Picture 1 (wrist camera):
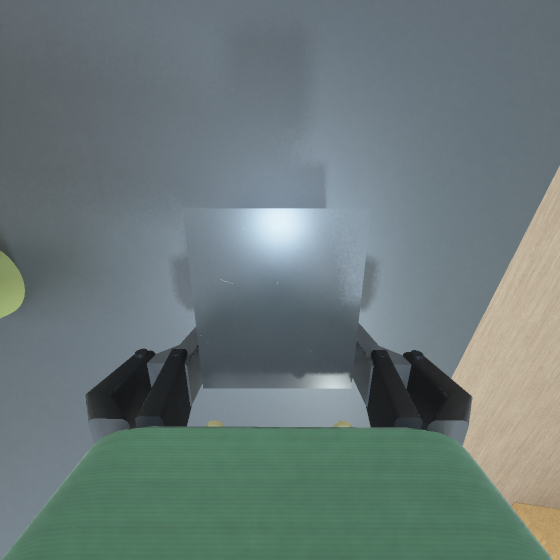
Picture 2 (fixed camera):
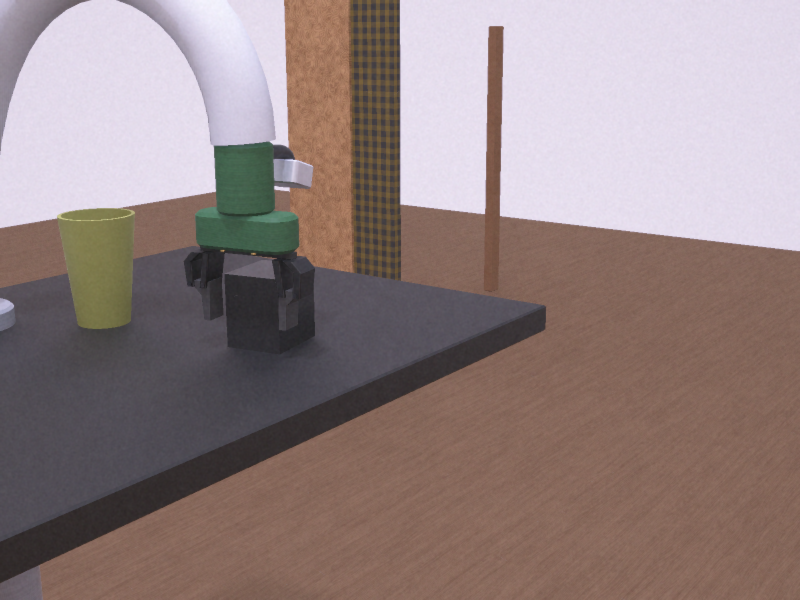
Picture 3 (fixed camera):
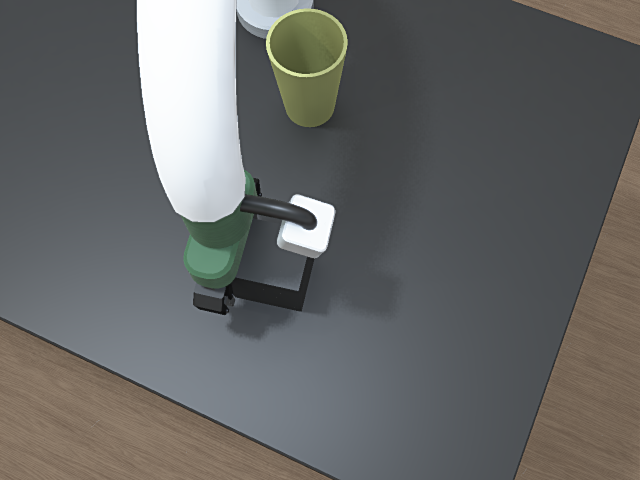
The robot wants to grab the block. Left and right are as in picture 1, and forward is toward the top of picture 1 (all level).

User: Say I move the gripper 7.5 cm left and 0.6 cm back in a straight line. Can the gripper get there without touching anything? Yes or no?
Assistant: No
